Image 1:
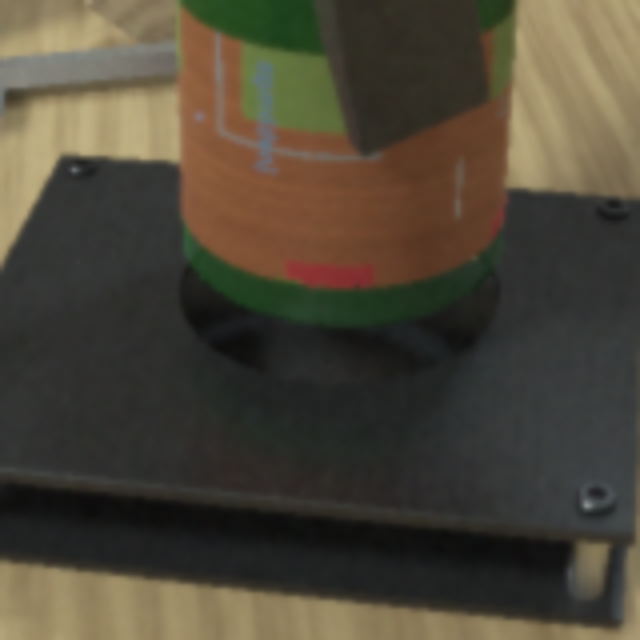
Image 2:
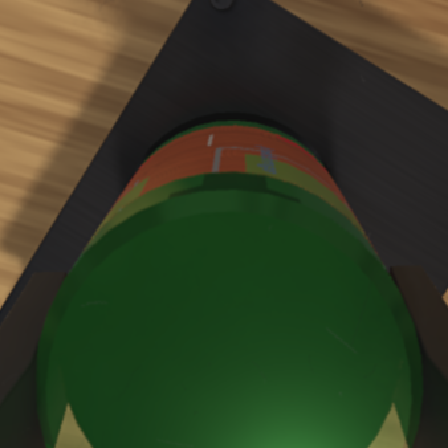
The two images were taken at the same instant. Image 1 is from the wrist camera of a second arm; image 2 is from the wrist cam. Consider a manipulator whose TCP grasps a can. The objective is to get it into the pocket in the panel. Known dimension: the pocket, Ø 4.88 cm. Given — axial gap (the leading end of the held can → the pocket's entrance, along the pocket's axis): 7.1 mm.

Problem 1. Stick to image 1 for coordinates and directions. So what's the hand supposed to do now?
It's lined up and straight, so push it straight in.
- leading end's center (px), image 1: (342, 247)
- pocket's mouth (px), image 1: (339, 286)
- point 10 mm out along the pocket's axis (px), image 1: (339, 230)
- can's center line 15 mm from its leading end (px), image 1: (344, 159)
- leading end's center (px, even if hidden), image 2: (232, 231)
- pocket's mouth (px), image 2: (231, 221)
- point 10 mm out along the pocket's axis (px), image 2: (232, 239)
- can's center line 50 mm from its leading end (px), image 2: (228, 376)
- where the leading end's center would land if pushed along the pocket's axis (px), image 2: (232, 219)
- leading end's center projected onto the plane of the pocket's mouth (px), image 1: (342, 286)

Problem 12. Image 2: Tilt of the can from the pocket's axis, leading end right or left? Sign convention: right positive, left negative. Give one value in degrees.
1
